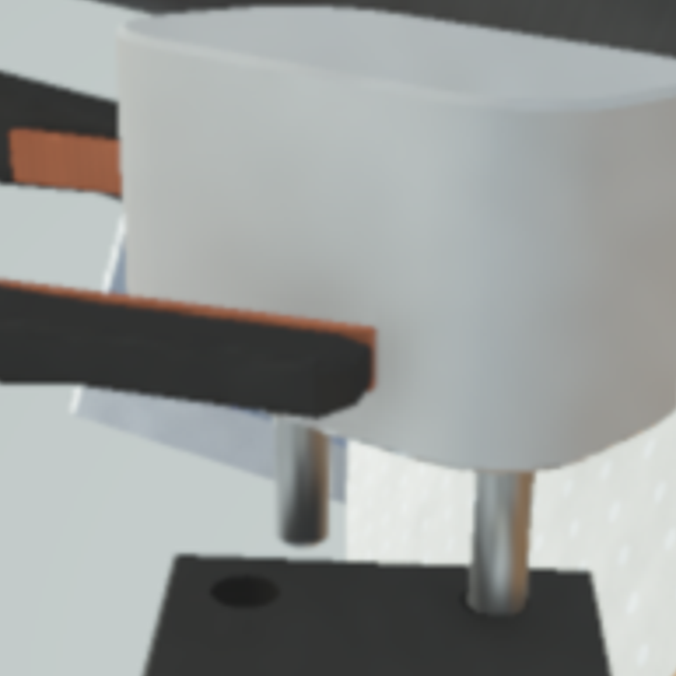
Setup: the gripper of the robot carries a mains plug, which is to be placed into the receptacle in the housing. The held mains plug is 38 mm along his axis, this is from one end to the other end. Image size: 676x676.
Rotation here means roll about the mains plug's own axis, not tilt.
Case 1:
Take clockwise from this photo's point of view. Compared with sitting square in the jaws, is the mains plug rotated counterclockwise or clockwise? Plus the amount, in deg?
22 degrees clockwise
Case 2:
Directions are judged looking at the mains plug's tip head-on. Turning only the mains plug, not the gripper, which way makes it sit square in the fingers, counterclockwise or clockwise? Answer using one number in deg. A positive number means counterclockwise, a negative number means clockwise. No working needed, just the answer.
-22
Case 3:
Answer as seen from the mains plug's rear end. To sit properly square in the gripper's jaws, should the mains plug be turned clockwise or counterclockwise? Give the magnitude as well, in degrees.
22 degrees counterclockwise
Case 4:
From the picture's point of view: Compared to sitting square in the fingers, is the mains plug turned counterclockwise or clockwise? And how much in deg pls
22 degrees clockwise
